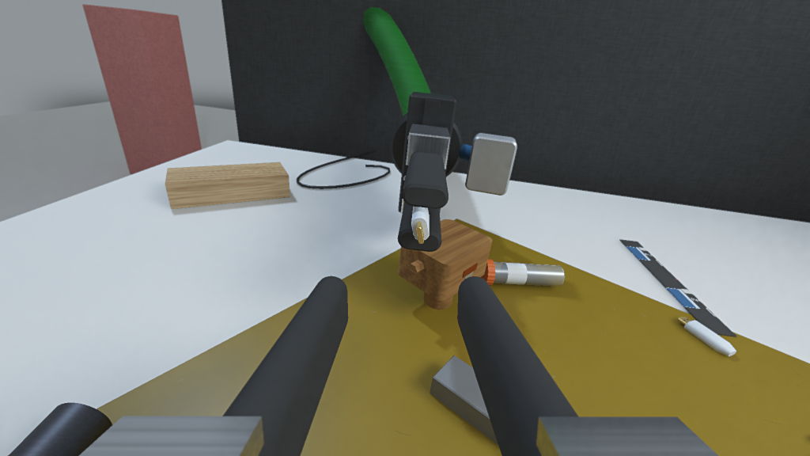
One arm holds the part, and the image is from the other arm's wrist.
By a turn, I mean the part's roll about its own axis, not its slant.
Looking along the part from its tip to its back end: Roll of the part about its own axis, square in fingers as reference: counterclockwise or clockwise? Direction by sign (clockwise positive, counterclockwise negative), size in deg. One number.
-17
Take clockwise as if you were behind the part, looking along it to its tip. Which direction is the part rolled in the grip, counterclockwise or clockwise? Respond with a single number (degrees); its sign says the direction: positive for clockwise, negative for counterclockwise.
17
